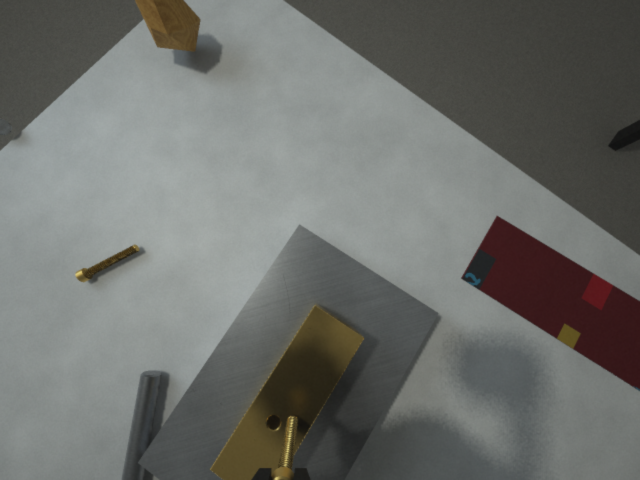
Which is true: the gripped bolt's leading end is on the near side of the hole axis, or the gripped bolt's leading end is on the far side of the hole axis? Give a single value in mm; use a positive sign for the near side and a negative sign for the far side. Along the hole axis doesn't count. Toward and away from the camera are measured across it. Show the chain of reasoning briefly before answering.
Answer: Tip at [292, 421], hole at [273, 422]
Gap along the axis ≈ 1.9 mm
Pushed straight in, it lands at [292, 419]
Its miss has a component of 9.3 px to the near side
Scale that way ≈ 2.46 px/mm
Offset = 9.3 / 2.46 = 3.8 mm
Answer: 3.8
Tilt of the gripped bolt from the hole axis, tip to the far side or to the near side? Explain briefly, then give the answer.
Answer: Tip at [292, 421]
30 mm back along its center line: [284, 473]
If it were straight, that would be at [284, 460]
The difference has a component of 13.5 px to the far side
At about 3.31 px/mm, that's 13.5 / 3.31 = 4.1 mm
Its tail end leans asin(4.1 / 30) = 8° that way, so its tip points to the near side
Answer: near side
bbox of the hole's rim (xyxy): [266, 415, 280, 430]
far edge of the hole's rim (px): [271, 430]
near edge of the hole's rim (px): [275, 415]
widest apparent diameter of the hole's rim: 15 px
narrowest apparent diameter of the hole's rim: 14 px
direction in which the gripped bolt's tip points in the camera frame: [0.00, 0.03, 1.00]
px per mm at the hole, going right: 2.3
